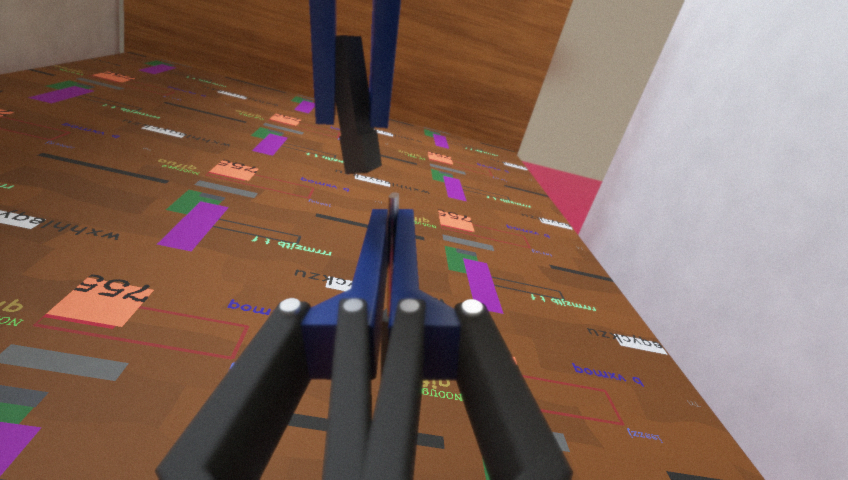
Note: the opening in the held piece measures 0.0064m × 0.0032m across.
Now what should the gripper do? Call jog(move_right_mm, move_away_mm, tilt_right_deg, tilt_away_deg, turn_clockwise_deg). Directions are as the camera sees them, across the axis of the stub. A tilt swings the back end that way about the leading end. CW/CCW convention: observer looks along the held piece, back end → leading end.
jog(9.8, -2.1, 8, -5, -9)

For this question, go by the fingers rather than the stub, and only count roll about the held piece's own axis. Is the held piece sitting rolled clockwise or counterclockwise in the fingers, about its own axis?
Clockwise

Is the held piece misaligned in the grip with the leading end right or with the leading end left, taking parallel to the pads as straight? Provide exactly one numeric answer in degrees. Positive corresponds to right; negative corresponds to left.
10

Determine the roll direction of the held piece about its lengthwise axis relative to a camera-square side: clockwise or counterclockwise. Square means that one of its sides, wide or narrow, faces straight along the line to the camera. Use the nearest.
Clockwise
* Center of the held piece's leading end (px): (364, 169)
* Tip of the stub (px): (393, 195)
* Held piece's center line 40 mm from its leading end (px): (343, 37)
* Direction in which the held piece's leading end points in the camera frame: [0.11, 0.94, 0.33]
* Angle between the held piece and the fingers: 13°
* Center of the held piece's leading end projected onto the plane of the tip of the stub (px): (364, 192)
